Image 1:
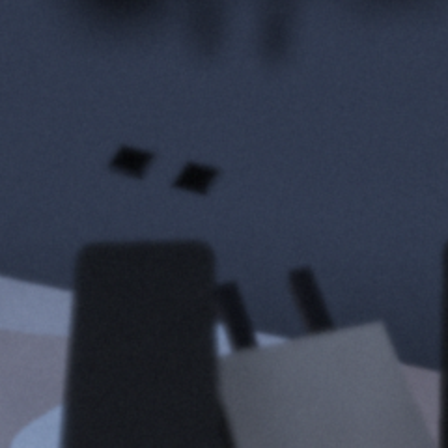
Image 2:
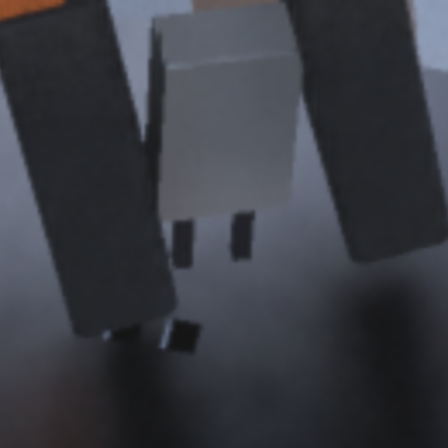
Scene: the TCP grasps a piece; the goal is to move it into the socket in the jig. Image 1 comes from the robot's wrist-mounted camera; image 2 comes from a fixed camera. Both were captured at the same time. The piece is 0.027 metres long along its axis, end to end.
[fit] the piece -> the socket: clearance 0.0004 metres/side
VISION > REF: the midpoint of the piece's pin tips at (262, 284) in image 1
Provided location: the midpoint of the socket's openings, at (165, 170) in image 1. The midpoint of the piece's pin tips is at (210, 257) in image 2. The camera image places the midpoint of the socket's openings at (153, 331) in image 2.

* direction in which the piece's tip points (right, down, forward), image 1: [-0.25, -0.45, 0.86]
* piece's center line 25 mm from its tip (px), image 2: (226, 46)
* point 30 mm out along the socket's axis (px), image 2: (120, 161)
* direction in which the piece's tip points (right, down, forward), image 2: [-0.12, 0.78, 0.62]
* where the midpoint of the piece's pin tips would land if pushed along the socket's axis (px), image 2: (219, 312)
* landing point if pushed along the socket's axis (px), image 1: (250, 162)

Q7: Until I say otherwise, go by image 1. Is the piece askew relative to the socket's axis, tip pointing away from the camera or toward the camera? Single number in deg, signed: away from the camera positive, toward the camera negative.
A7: 12

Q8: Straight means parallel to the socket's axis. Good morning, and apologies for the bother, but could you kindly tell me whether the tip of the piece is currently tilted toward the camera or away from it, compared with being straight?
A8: Away

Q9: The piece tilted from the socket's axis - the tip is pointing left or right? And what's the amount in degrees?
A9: left, 10 deg

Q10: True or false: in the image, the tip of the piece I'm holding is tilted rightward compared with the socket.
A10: False

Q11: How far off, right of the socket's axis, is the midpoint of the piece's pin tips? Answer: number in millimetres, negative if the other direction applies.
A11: 5.9

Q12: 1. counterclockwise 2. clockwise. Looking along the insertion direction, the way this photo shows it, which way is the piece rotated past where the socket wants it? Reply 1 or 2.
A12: 1
